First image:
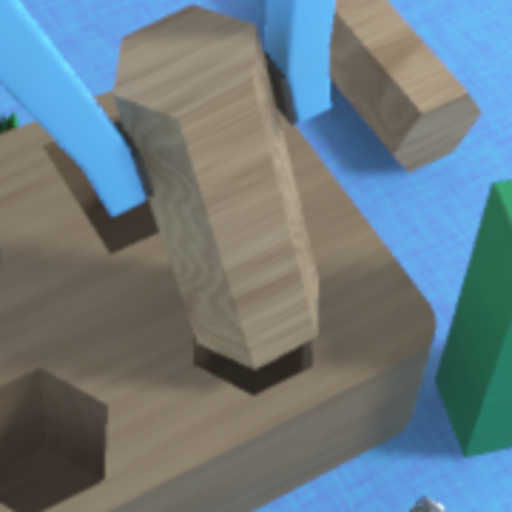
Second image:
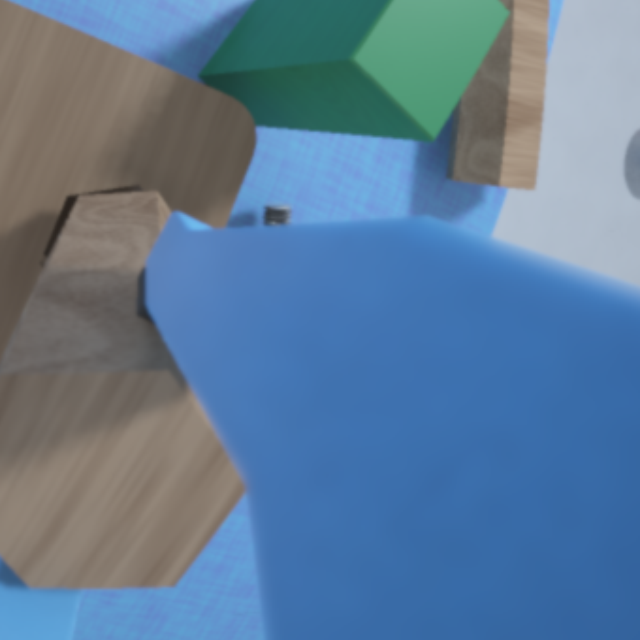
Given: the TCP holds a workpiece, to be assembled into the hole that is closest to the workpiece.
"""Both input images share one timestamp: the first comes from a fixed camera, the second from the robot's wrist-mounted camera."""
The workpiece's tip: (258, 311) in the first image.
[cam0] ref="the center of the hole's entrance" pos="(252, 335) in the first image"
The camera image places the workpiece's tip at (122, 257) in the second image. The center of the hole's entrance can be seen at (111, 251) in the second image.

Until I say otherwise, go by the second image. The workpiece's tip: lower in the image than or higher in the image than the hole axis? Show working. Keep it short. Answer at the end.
Tip at (122, 257), hole at (111, 251)
Gap along the axis ≈ 11.1 mm
Pushed straight in, it lands at (113, 248)
Its miss has a component of 3.6 px toward the top of the picture
Scale that way ≈ 3.96 px/mm
Offset = 3.6 / 3.96 = 0.9 mm
=> higher
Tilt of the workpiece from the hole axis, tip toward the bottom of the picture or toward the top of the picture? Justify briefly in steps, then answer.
Tip at (122, 257)
50 mm back along its center line: (111, 344)
If it were straight, that would be at (182, 319)
The difference has a component of 22.8 px toward the bottom of the picture
At about 5.68 px/mm, that's 22.8 / 5.68 = 4.0 mm
Its rear end leans asin(4.0 / 50) = 5° that way, so its tip points toward the top of the picture
=> up
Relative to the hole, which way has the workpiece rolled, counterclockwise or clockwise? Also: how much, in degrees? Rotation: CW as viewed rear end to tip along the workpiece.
4° clockwise
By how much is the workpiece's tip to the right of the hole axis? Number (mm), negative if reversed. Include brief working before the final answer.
Tip at (122, 257), hole at (111, 251)
Gap along the axis ≈ 11.1 mm
Pushed straight in, it lands at (113, 248)
Its miss has a component of 1.8 px right
Scale that way ≈ 3.99 px/mm
Offset = 1.8 / 3.99 = 0.5 mm
=> 0.5
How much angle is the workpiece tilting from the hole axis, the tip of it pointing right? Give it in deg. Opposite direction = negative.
14
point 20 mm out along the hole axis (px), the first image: (257, 293)
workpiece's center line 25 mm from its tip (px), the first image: (241, 251)
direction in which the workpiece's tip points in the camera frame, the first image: [0.17, 0.70, 0.69]
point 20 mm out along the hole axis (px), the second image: (128, 270)
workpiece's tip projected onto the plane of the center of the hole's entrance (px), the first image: (255, 333)
